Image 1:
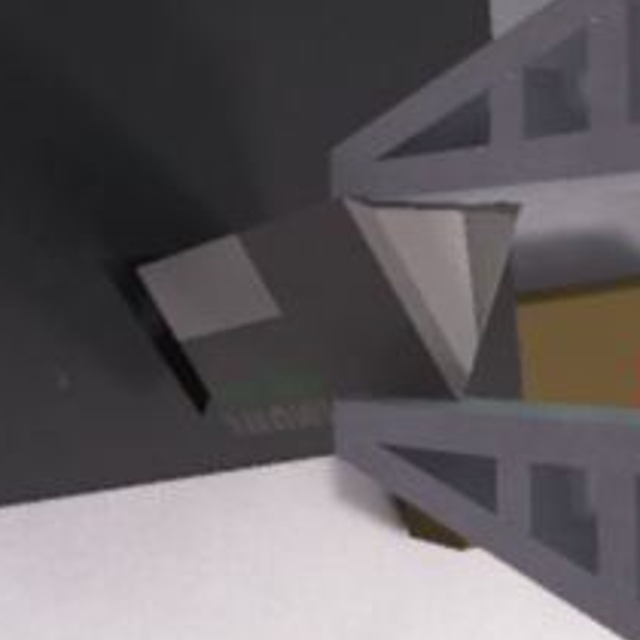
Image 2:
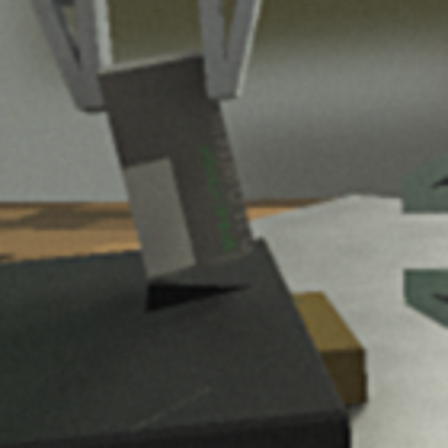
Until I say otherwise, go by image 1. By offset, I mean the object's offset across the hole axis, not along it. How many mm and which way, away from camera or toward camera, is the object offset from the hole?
1 mm away from the camera.
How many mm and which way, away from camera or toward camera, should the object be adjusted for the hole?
1 mm toward the camera.
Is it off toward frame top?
No
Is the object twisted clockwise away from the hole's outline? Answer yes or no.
Yes
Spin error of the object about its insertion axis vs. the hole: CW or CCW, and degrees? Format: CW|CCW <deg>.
CW 5
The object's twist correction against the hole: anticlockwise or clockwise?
The twist correction is anticlockwise.
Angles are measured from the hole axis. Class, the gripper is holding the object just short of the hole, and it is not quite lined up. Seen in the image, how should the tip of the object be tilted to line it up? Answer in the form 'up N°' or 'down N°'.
up 10°
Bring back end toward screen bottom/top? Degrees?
Toward screen bottom, 10°
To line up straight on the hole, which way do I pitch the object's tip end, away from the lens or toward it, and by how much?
Away from the lens, 7°
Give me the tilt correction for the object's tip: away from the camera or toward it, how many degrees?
Away from the camera, 7°
